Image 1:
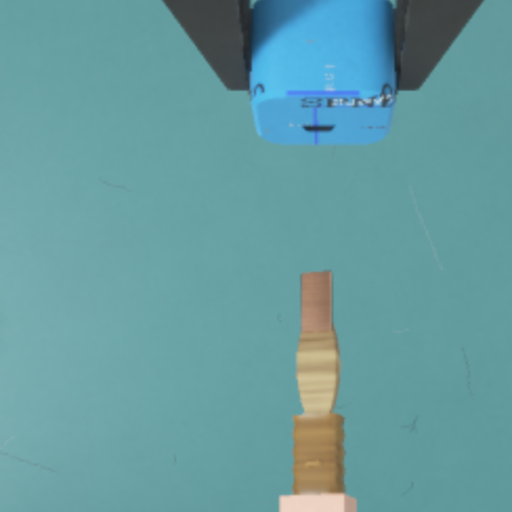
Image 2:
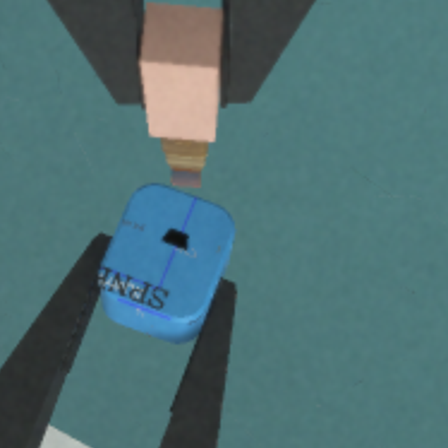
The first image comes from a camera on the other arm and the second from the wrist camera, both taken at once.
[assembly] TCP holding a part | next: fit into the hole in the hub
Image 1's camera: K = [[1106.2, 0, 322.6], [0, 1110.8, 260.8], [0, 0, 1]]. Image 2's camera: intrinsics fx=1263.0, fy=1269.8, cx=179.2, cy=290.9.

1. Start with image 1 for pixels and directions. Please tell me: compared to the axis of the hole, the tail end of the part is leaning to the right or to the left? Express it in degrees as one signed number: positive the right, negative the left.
0.2

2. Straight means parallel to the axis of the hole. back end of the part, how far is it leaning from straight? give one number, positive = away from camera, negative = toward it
-7.0°

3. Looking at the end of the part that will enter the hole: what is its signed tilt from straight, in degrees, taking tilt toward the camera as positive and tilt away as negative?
-7.0°

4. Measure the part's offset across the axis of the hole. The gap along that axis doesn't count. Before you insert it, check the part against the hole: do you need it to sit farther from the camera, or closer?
Closer

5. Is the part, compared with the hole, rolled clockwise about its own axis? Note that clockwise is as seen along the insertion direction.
no

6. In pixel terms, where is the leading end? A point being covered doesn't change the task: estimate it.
(318, 274)

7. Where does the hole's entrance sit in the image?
(318, 128)

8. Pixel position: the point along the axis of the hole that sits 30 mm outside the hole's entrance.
(318, 312)

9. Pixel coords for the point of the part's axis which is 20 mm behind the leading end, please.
(318, 398)

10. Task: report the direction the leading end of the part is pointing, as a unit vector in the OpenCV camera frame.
[0.00, -0.95, 0.31]

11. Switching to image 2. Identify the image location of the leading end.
(187, 178)

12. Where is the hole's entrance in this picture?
(176, 238)

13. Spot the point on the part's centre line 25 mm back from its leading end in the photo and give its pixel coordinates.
(185, 134)

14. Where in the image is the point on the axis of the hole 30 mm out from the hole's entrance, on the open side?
(181, 178)

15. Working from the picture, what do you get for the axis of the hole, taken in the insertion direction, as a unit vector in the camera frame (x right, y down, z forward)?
[-0.03, 0.30, 0.95]

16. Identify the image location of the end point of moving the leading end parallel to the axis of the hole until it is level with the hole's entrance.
(182, 225)

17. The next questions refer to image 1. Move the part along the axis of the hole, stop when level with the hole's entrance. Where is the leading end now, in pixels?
(318, 133)
